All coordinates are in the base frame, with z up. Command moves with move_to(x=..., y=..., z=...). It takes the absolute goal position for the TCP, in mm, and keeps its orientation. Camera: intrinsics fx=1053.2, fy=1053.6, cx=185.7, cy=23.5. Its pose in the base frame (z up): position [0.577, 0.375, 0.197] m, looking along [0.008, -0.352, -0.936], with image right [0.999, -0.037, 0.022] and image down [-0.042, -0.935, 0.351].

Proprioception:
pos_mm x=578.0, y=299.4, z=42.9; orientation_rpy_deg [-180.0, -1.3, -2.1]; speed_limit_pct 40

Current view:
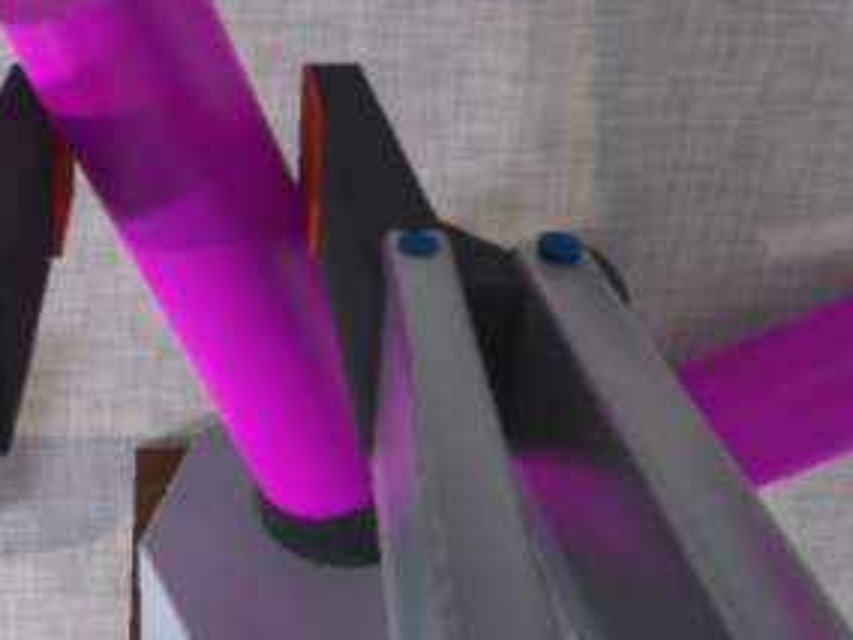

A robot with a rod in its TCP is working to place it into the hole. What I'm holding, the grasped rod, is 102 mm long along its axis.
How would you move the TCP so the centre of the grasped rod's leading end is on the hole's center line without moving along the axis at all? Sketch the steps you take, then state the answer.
Now at x=578.0, y=299.4, z=42.9
Move by x=2.4, y=-0.1, z=-2.7
x: 578.0 + 2.4 = 580.4
y: 299.4 - 0.1 = 299.3
z: 42.9 - 2.7 = 40.2
So: move_to(x=580.4, y=299.3, z=40.2)
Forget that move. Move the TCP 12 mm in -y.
move_to(x=578.0, y=287.4, z=42.9)
